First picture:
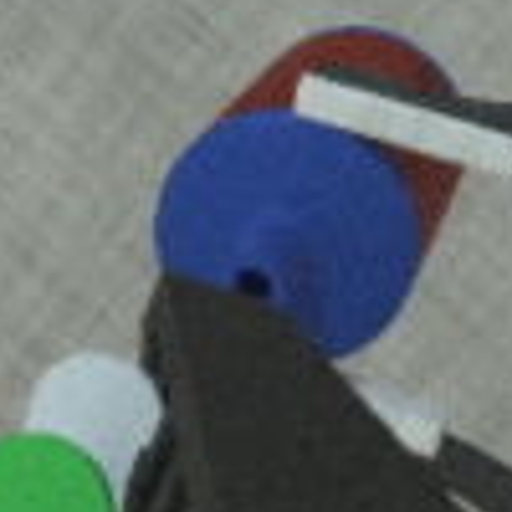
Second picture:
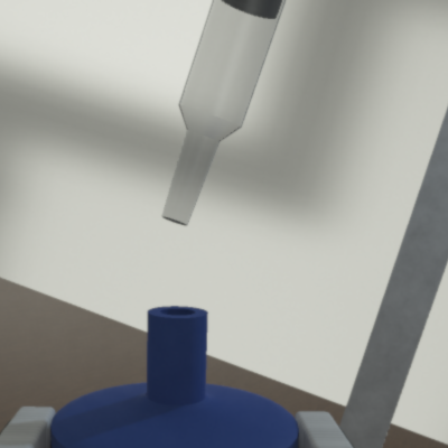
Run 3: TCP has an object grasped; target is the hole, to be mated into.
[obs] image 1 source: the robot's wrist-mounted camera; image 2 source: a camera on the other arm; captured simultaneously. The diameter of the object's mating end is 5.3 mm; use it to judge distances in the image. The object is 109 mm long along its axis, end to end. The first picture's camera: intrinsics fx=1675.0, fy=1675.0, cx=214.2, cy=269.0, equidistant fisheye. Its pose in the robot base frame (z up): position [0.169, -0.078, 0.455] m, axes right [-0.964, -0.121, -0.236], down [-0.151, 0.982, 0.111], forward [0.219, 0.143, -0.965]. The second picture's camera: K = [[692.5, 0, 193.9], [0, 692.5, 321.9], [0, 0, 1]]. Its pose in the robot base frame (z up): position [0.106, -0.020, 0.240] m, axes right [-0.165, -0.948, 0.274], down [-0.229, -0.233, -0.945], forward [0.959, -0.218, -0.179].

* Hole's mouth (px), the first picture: (251, 287)
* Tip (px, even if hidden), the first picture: (249, 341)
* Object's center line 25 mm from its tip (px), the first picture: (219, 365)
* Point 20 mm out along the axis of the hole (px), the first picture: (213, 341)
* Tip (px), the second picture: (174, 221)
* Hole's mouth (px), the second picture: (177, 311)
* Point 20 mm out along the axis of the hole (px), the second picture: (180, 188)
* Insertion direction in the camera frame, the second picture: [-0.03, 0.98, 0.21]
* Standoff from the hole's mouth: 15 mm
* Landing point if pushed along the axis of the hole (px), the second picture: (172, 316)
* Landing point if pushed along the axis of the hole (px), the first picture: (276, 300)

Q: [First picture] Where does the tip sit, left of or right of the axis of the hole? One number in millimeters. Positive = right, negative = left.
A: 4

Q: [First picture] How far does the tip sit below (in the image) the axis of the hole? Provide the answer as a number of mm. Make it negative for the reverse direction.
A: 2

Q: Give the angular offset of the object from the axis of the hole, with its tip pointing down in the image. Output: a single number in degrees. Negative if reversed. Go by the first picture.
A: 17

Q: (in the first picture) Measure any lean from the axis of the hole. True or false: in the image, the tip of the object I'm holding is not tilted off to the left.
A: False

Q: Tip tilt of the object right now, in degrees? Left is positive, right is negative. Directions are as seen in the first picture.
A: +6°

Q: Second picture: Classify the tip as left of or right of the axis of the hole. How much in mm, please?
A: 1 mm left
